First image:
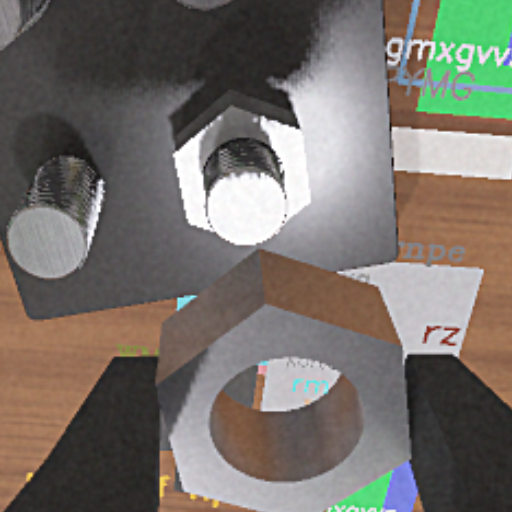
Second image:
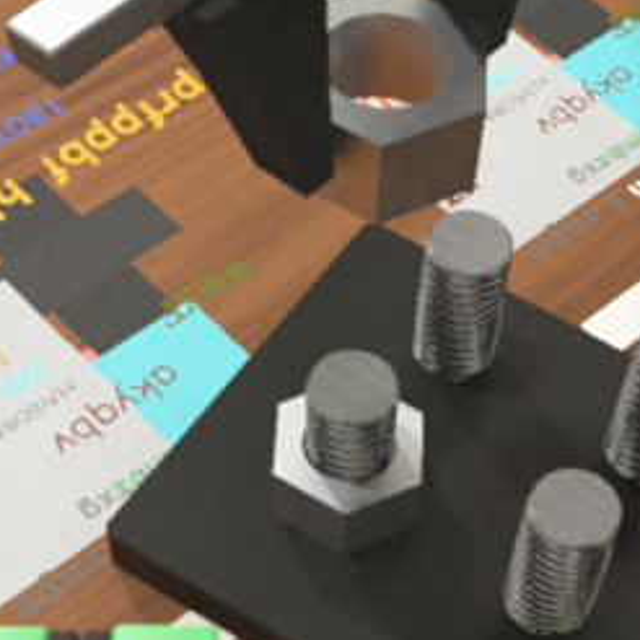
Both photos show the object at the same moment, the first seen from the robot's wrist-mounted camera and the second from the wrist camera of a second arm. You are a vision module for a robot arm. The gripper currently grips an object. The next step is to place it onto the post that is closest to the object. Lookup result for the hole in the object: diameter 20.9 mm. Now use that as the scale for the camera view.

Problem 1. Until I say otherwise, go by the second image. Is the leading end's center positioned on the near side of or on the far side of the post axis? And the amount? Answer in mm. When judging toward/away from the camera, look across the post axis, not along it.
3.4 mm to the near side
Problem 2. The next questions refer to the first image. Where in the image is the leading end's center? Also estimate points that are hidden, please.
(277, 356)
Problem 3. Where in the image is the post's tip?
(246, 208)
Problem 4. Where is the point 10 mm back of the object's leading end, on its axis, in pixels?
(282, 393)
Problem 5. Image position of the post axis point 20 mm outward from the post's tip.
(250, 243)
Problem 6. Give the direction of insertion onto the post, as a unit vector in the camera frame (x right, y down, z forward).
[0.02, -0.52, 0.85]
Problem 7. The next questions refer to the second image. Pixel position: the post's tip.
(353, 385)
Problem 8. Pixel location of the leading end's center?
(378, 142)
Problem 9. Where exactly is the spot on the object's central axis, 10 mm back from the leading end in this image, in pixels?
(382, 95)
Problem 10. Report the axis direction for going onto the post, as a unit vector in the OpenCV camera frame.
[-0.06, 0.45, 0.89]
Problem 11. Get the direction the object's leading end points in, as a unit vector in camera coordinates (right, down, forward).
[-0.06, 0.45, 0.89]
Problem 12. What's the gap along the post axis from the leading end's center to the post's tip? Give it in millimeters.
69.5 mm
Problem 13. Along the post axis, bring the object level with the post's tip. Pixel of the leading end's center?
(359, 399)
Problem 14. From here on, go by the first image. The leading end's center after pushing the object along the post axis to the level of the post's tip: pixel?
(254, 194)
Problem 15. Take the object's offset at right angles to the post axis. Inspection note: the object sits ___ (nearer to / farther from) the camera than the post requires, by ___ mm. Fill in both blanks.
Nearer to, 3.0 mm
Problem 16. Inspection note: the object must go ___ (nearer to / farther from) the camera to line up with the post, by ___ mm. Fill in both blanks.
Farther from, 3.0 mm
